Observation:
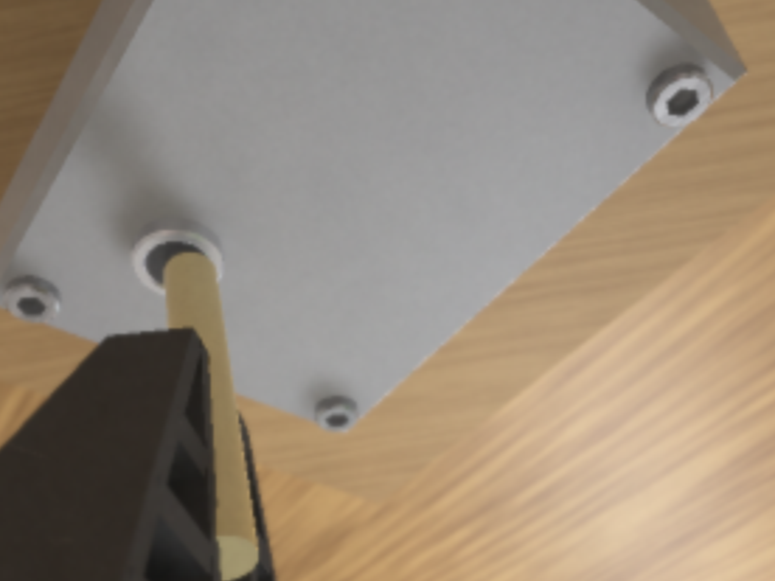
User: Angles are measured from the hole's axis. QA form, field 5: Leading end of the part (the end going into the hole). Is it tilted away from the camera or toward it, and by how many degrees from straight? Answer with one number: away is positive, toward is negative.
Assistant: 10°
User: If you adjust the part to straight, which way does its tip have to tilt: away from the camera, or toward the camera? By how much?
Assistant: Toward the camera, 10 degrees
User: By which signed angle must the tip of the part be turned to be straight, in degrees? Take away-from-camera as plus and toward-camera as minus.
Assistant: -10°
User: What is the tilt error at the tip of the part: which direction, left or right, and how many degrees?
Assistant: Left, 5°
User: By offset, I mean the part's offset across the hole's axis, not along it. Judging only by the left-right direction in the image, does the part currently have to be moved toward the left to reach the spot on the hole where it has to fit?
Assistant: Yes
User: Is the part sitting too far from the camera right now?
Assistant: No
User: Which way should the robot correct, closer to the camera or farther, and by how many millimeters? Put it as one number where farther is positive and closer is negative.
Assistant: +2 mm
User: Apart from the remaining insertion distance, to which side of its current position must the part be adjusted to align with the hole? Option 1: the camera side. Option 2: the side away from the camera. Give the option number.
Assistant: 2
